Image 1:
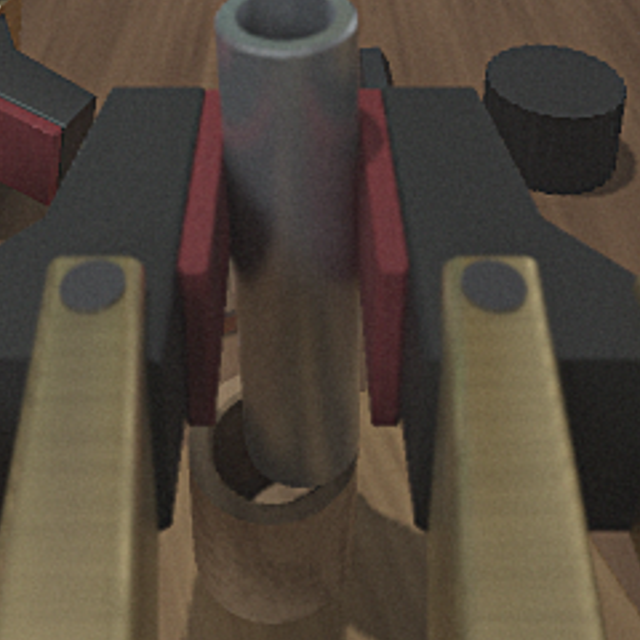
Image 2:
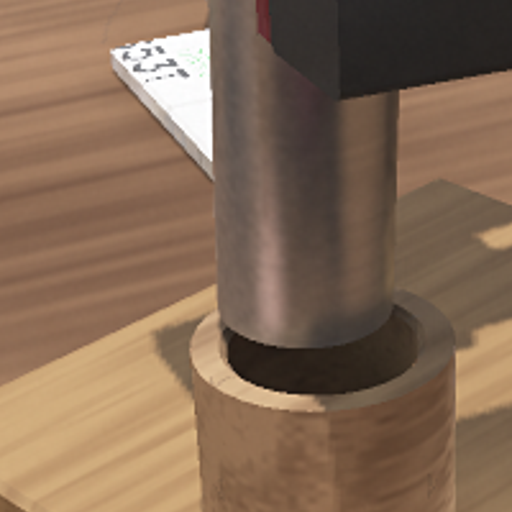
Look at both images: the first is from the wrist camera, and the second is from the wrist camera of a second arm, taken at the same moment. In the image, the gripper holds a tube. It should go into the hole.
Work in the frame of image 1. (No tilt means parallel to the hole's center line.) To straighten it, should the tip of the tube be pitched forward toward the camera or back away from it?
The tip should be pitched forward toward the camera.
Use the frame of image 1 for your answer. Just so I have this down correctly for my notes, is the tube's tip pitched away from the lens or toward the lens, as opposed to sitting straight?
Away
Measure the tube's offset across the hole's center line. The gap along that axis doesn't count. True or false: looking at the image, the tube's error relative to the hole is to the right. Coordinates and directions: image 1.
True
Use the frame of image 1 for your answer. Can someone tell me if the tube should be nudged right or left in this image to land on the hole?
It should be nudged left.
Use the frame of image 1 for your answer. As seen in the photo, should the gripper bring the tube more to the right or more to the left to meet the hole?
It should bring it more to the left.
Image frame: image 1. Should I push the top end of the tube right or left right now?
Right
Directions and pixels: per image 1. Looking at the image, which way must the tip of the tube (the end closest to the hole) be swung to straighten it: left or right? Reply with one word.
left
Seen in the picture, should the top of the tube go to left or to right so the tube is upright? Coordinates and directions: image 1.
right
